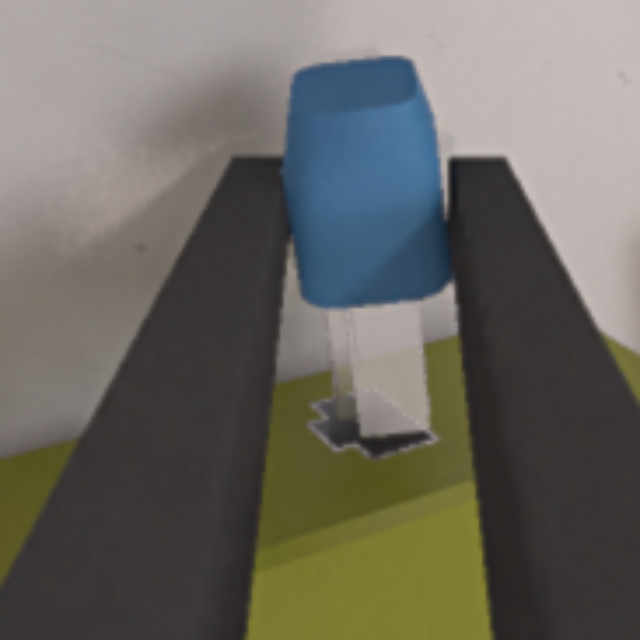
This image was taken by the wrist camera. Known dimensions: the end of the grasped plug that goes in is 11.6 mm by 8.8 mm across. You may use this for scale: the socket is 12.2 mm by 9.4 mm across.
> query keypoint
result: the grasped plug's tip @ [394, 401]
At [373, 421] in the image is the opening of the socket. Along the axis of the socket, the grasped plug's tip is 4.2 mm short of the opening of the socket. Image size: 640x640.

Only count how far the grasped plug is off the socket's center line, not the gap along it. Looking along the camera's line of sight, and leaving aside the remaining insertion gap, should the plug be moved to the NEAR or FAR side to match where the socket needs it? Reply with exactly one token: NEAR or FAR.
FAR

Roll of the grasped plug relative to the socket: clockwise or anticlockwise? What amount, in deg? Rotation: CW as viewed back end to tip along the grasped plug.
30° clockwise

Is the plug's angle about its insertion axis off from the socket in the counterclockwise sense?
No.

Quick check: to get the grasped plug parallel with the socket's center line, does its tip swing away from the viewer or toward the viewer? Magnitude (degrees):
4° toward

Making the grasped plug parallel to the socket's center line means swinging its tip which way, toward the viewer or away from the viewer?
Toward

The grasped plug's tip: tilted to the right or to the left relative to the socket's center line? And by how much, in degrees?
7° right

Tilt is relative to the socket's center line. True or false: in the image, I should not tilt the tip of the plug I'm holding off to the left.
False

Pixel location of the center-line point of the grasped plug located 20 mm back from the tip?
[370, 219]

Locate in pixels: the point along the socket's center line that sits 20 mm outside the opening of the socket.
[373, 239]

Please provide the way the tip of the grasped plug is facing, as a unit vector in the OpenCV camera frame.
[0.12, 0.94, 0.33]

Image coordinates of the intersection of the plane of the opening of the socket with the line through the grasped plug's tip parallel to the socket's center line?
[394, 439]

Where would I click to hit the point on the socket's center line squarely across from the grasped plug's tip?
[373, 384]

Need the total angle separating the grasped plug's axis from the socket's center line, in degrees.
8
